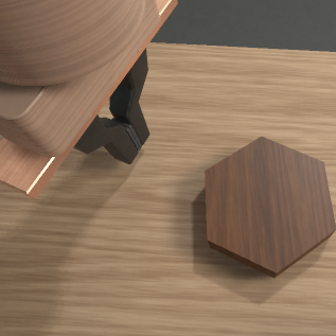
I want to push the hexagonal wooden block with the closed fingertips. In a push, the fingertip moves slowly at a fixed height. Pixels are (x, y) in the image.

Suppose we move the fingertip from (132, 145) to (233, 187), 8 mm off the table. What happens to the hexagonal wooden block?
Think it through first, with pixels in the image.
In the image, it goes mostly right.
The center of mass is at (267, 204).
The push's line passes through the center of mass.
Pushing right, through the center of mass, slides it with almost no turn.
Answer: It slides along with almost no turn.
